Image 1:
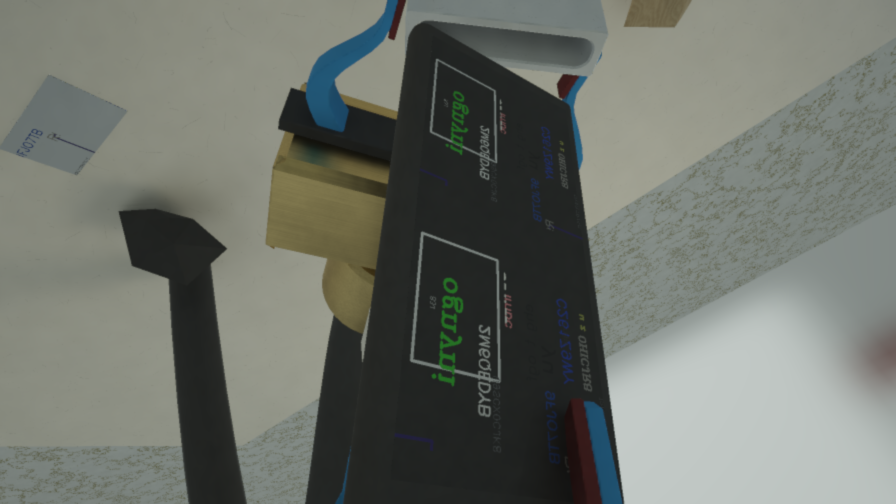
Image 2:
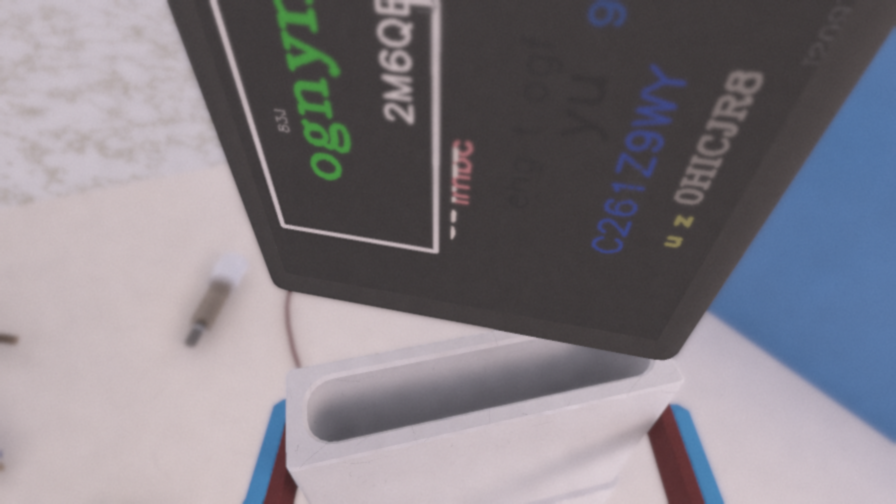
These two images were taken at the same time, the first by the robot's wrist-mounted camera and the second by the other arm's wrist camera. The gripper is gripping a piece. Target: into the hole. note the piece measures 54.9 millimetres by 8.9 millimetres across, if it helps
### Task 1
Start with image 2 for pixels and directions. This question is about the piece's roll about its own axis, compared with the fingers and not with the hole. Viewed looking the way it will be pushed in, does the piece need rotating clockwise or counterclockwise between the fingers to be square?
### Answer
counterclockwise
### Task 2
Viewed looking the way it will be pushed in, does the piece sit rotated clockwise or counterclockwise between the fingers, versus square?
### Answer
clockwise
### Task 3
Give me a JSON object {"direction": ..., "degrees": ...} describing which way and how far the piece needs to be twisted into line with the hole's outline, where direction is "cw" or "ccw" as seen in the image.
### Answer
{"direction": "ccw", "degrees": 25}
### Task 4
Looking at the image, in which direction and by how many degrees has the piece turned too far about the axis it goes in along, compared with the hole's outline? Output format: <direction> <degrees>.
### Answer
clockwise 25
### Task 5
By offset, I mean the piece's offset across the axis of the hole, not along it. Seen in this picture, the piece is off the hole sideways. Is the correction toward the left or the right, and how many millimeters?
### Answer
Toward the right, 4.0 mm
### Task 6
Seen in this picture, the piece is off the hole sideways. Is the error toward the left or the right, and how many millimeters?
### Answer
Toward the left, 4.0 mm
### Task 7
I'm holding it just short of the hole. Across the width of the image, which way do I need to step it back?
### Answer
To the right.
